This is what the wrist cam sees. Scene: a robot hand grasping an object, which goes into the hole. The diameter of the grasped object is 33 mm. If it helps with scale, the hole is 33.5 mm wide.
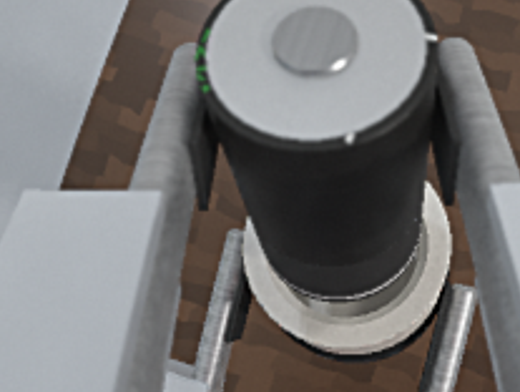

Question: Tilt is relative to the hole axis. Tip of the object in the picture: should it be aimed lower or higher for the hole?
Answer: higher
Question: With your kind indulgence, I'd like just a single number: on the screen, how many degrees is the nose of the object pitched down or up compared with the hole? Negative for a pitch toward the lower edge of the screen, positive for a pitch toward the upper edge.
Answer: -10°
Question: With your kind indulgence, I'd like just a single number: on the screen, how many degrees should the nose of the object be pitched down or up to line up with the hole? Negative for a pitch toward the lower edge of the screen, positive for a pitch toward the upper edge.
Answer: +10°
